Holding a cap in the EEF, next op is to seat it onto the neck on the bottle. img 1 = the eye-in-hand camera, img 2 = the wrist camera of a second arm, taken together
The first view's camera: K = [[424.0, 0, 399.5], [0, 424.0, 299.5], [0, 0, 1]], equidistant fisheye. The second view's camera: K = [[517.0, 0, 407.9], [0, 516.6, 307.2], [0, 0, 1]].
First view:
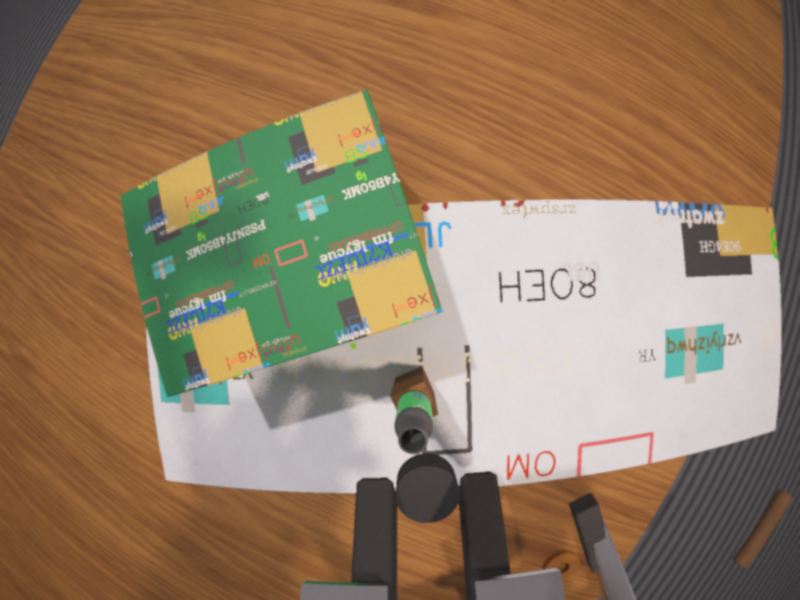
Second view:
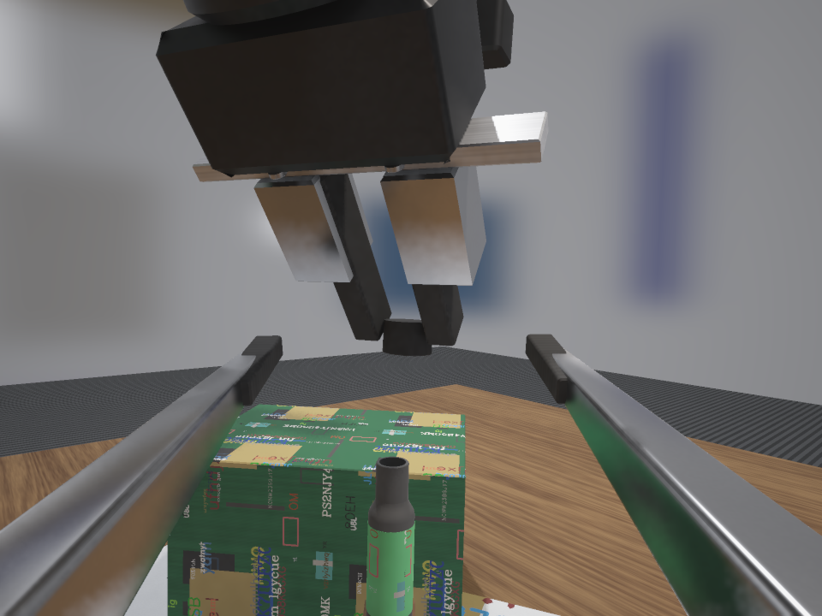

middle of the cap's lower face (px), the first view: (426, 479)
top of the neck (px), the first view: (413, 440)
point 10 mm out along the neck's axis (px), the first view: (412, 448)
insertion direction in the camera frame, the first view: [0.04, 0.01, 1.00]
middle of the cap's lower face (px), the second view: (407, 352)
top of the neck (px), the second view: (392, 461)
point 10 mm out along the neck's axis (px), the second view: (393, 435)
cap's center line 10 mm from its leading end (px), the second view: (408, 325)
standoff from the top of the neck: 41.2 mm
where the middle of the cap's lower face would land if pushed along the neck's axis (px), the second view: (404, 463)
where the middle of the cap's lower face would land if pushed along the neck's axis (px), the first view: (424, 438)
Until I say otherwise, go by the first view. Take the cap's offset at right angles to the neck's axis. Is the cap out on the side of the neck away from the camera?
No
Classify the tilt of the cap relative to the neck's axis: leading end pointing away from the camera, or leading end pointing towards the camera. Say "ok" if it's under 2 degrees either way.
ok
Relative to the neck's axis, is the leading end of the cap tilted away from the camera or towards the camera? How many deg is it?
away, 1.1 degrees
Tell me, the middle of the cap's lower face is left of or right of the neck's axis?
right
